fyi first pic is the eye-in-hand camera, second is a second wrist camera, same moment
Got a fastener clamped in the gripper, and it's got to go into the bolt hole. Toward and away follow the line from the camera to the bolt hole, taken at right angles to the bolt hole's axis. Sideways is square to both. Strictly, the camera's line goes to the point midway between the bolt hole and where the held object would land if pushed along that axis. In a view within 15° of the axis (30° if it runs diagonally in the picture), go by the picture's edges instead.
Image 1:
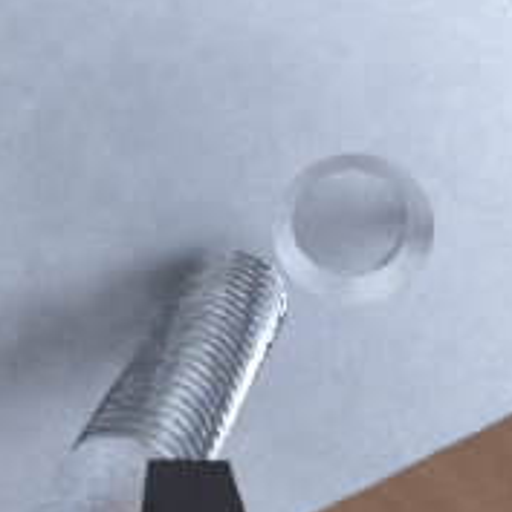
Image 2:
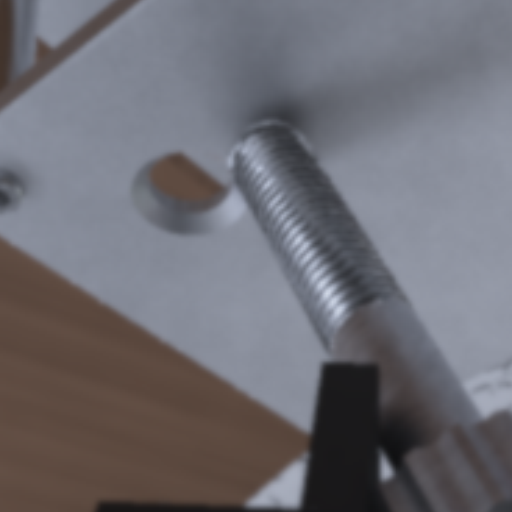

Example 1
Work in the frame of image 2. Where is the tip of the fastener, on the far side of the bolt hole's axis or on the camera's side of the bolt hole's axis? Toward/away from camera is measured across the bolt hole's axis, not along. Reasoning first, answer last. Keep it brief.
Image 2: tip at (266, 155), bolt hole at (190, 194)
Image 1: tip at (236, 295), bolt hole at (352, 228)
Let g be the gap along the axis, d the offset away from image 2's camera, and s the offset to the right in image 2
s ≈ 7.6 mm
In image 2 it looks -3.7 mm out along the axis: 0.7 g + 0.71 d - 0.03 s = -3.7
In image 1 it looks 0.4 mm out along the axis: 0.26 g - 0.75 d - 0.6 s = 0.4
Solving: g = 1.3 mm, d = -6.2 mm
=> Camera's side
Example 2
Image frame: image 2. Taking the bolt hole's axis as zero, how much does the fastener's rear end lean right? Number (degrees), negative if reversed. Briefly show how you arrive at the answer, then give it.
Tip at (266, 155)
30 mm back along its center line: (379, 346)
If it were straight, that would be at (284, 411)
The difference has a component of 94.1 px right
At about 12.33 px/mm, that's 94.1 / 12.33 = 7.6 mm
Its rear end leans asin(7.6 / 30) = 15° that way, so its tip points left
=> 15
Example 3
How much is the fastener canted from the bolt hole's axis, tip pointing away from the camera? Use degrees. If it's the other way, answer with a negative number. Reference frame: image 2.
12
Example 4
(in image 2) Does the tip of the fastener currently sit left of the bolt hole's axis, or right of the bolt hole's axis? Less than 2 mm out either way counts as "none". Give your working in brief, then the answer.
Tip at (266, 155), bolt hole at (190, 194)
Gap along the axis ≈ 1.3 mm
Pushed straight in, it lands at (266, 146)
Its miss has a component of 78.0 px right
Scale that way ≈ 10.3 px/mm
Offset = 78.0 / 10.3 = 7.6 mm
=> Right
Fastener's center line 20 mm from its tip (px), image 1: (162, 421)
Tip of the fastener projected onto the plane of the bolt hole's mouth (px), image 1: (235, 290)
